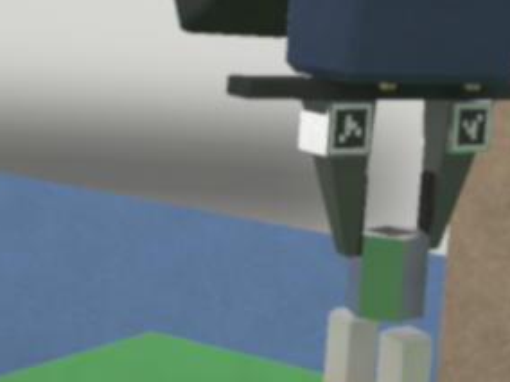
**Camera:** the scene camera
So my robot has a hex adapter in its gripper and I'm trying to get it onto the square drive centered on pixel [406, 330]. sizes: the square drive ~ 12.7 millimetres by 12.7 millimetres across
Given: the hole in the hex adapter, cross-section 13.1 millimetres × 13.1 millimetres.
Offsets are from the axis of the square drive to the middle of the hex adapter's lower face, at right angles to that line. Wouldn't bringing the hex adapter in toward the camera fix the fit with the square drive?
No
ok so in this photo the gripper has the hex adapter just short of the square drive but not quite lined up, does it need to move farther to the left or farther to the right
farther to the right
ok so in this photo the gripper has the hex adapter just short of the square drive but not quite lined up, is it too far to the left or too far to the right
too far to the left
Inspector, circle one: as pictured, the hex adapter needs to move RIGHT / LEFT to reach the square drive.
Right
